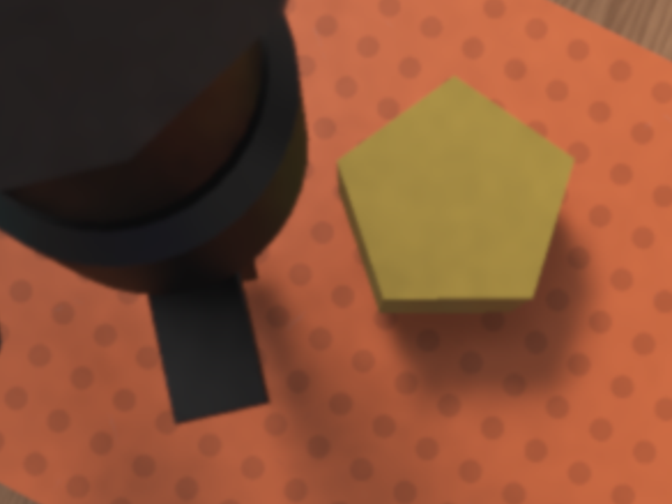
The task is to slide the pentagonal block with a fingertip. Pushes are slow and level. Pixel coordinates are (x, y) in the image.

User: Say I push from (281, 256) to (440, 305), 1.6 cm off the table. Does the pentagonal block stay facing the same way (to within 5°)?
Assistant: No
